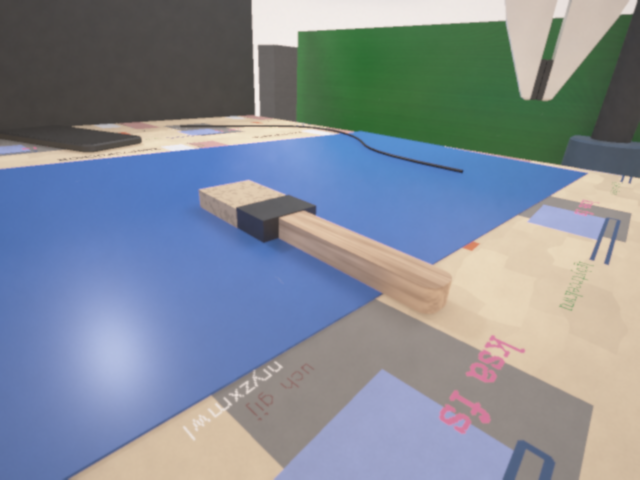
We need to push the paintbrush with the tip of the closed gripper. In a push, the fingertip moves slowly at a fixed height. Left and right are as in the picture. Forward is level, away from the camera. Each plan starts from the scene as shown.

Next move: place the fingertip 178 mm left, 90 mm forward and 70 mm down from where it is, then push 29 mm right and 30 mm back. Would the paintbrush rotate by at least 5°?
No.

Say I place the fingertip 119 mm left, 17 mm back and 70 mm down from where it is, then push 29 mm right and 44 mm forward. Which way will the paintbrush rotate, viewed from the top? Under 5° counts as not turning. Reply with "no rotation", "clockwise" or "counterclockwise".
counterclockwise

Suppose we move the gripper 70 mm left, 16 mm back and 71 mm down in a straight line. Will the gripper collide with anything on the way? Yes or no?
Yes

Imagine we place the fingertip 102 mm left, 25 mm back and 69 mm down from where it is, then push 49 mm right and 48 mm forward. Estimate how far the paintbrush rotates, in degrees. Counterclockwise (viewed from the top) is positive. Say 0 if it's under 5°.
37

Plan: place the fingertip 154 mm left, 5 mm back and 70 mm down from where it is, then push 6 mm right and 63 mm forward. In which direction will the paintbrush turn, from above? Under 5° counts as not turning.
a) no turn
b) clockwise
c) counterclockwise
b

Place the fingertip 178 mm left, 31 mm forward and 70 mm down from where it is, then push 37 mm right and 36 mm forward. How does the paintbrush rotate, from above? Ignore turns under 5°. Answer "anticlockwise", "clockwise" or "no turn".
clockwise

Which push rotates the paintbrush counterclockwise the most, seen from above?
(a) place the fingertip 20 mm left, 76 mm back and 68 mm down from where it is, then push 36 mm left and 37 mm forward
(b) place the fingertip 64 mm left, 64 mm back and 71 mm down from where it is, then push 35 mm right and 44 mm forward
(b)

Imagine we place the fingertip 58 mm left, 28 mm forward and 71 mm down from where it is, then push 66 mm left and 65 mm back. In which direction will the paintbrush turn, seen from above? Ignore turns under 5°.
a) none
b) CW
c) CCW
b

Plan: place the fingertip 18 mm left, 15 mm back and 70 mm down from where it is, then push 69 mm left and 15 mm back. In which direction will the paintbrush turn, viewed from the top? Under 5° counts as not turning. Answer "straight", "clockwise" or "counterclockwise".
clockwise

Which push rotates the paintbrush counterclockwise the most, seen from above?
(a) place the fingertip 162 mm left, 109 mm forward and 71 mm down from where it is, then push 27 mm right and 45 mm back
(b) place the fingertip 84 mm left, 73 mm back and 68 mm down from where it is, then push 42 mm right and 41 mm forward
(b)

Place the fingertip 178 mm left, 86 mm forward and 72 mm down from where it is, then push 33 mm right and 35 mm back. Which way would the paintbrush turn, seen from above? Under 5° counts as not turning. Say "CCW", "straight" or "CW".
straight

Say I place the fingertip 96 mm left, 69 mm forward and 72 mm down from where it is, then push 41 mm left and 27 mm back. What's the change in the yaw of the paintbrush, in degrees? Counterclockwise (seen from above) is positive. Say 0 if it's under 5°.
19

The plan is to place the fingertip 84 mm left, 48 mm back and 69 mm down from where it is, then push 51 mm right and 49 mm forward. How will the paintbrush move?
It slides, and turns counterclockwise by about 30° (seen from above).
